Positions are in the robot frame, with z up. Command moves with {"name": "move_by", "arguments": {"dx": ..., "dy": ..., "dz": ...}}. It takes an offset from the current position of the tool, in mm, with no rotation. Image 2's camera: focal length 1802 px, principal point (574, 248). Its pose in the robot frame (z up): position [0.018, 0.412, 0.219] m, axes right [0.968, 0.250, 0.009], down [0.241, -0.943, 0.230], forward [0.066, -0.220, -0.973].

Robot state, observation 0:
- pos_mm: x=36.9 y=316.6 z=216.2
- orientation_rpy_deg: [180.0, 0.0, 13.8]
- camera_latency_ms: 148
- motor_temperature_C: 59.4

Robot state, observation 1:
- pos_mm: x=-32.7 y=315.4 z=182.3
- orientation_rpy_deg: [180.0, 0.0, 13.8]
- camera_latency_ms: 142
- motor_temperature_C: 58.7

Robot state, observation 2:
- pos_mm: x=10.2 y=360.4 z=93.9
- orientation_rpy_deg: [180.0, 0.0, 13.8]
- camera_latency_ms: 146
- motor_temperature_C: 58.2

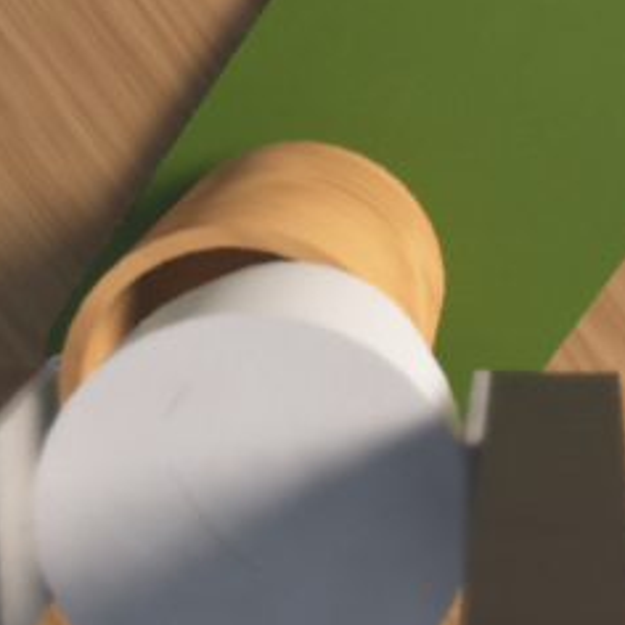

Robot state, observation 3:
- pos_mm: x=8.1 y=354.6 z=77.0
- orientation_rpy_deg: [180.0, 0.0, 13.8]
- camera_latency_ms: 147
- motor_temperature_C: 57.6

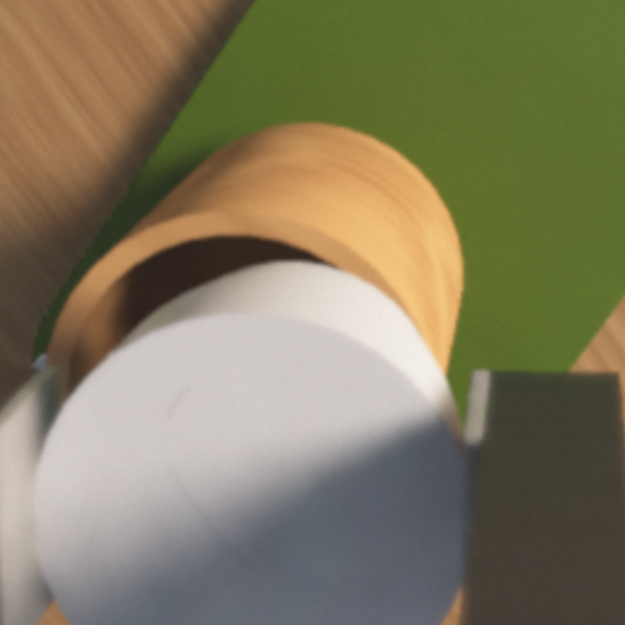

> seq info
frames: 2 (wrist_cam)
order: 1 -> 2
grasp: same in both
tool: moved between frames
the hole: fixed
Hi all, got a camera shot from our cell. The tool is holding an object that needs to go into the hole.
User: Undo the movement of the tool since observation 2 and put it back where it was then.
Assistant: {"name": "move_by", "arguments": {"dx": 2.1, "dy": 5.8, "dz": 16.9}}
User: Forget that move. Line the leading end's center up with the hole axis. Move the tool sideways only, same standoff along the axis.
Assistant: {"name": "move_by", "arguments": {"dx": -5.1, "dy": -2.1, "dz": 0.0}}
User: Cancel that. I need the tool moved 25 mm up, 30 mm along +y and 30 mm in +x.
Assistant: {"name": "move_by", "arguments": {"dx": 30.0, "dy": 30.0, "dz": 25.0}}
